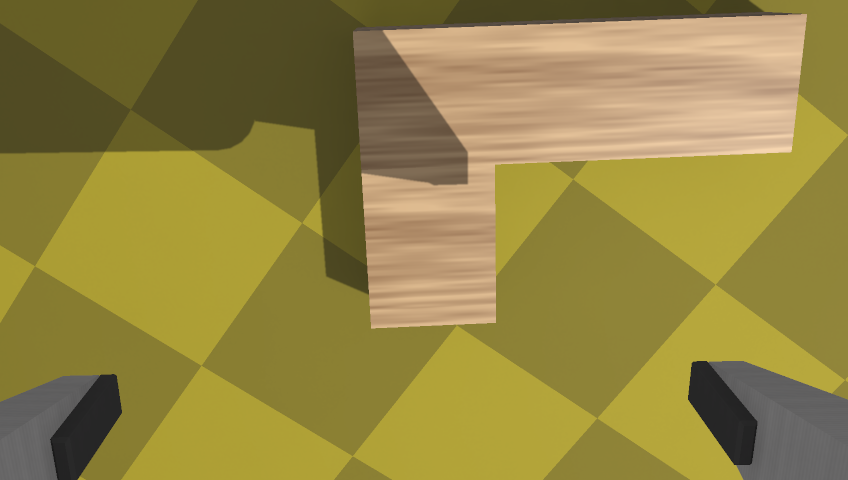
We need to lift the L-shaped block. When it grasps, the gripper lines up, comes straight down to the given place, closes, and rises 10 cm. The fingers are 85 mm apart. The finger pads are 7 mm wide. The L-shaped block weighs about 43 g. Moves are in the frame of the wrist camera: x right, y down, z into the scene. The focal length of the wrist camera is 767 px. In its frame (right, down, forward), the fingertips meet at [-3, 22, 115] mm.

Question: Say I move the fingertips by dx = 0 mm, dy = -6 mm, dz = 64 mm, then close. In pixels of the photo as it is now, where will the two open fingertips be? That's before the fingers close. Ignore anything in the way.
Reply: [231, 311] and [595, 304]

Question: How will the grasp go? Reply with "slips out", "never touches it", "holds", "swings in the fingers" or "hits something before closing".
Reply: holds
